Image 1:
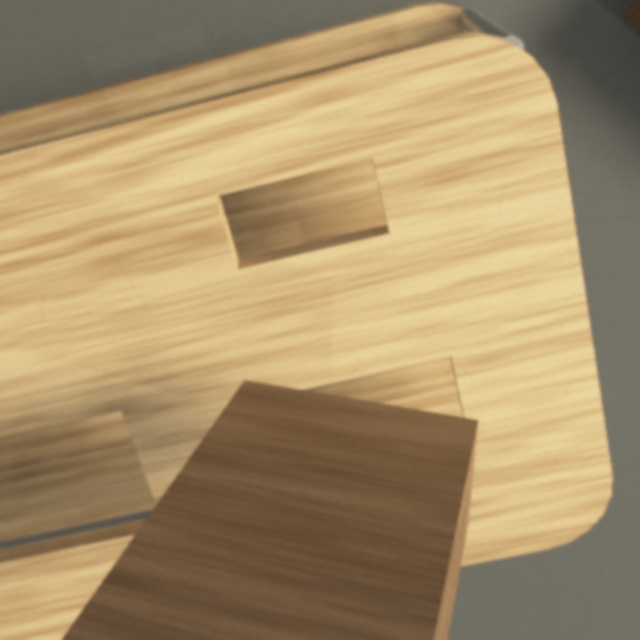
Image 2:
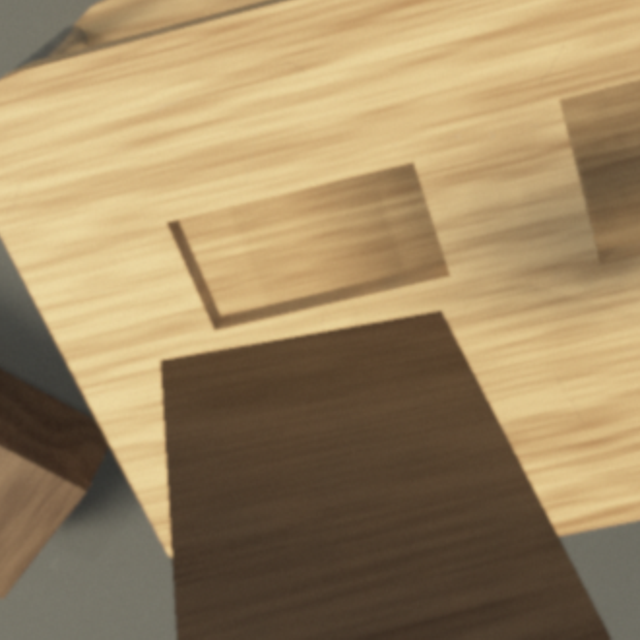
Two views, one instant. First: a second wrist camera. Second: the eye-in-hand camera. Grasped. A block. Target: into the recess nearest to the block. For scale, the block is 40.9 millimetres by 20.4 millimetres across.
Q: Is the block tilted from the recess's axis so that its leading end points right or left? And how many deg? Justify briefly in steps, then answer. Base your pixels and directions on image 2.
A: Leading end at (311, 390)
30 mm back along its center line: (349, 532)
If it were straight, that would be at (274, 539)
The difference has a component of 71.4 px right
At about 8.09 px/mm, that's 71.4 / 8.09 = 8.8 mm
Its back end leans asin(8.8 / 30) = 17° that way, so its leading end points left
Answer: 17° left
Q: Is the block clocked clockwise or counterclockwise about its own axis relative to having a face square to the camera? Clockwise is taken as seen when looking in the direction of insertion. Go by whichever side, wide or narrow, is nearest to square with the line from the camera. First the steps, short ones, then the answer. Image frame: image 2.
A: Across its leading end, its midline runs from (169, 417) to (442, 364)
Square to the camera, that would run from (173, 432) to (440, 349)
So it's rolled about 8° clockwise
Answer: clockwise
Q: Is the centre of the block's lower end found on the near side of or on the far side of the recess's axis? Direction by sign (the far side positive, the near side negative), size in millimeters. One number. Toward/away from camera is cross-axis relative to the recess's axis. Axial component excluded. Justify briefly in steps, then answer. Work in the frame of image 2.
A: Image 2: leading end at (311, 390), recess at (310, 249)
Image 1: leading end at (355, 448), recess at (358, 424)
Let g be the gap along the axis, d the offset away from image 2's camera, and s the offset to the right in image 2
s ≈ 6.0 mm
In image 2 it looks 20.0 mm out along the axis: 0.51 g + 0.86 d - 0.03 s = 20.0
In image 1 it looks 4.0 mm out along the axis: 0.56 g - 0.75 d - 0.37 s = 4.0
Solving: g = 23.7 mm, d = 9.4 mm
Answer: 9.4
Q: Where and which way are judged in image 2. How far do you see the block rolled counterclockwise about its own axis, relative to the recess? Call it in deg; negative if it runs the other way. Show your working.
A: Across its leading end, its midline runs from (169, 417) to (442, 364)
Matched to the recess, that would run from (178, 444) to (437, 337)
So it's rolled about 15° clockwise
Answer: -15
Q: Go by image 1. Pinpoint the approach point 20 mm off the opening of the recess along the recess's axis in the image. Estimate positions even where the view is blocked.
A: (367, 486)
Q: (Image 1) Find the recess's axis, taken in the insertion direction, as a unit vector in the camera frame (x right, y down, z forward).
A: [0.01, -0.36, 0.93]
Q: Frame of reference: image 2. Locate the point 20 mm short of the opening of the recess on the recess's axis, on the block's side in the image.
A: (289, 315)
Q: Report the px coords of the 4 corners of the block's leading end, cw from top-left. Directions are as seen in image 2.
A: (159, 358), (441, 309), (443, 417), (178, 472)
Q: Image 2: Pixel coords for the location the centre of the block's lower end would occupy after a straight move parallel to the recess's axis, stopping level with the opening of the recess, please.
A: (332, 305)
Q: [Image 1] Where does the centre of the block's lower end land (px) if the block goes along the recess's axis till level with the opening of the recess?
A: (346, 378)
